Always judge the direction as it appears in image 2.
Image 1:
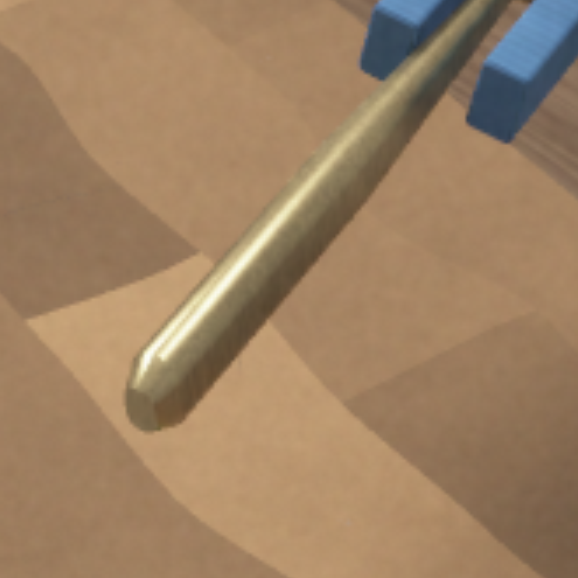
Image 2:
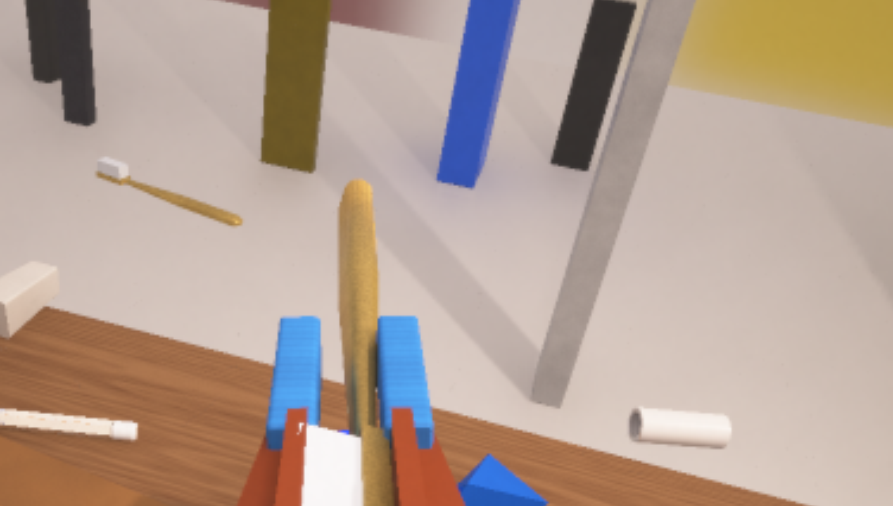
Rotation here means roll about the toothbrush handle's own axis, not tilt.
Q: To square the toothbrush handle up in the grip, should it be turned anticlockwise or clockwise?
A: Anticlockwise
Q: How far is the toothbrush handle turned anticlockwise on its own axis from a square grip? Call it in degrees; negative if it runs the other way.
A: -18
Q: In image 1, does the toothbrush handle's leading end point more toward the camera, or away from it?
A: Toward
